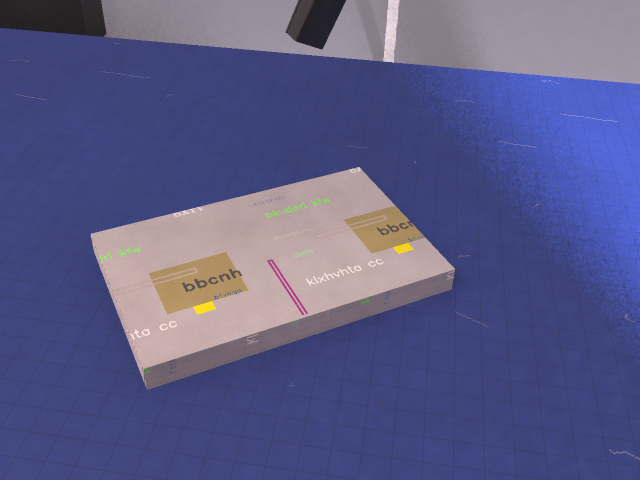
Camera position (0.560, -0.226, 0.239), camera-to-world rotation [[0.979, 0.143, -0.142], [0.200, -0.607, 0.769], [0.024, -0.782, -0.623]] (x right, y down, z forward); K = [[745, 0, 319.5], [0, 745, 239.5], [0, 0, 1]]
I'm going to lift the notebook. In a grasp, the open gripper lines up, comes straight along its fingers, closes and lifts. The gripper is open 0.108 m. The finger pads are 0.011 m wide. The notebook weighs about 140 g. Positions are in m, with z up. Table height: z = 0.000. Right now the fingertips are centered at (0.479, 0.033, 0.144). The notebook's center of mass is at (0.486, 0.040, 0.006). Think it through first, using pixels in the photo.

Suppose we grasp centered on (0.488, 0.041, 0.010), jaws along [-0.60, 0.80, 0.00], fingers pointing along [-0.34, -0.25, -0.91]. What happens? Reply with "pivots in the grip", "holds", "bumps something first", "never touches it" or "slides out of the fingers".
Open fingertips: (234, 195) and (321, 328)
Their height above the table: 0.010 m
Way in: clear.
The fingers overlap it by 0.006 m from their tips.
Width at the pads: 0.095 m
Once gripped, the pads press on it head-on.
Weight: about 140 g
Center of mass: (269, 261)
The pads can hold that.
Answer: holds
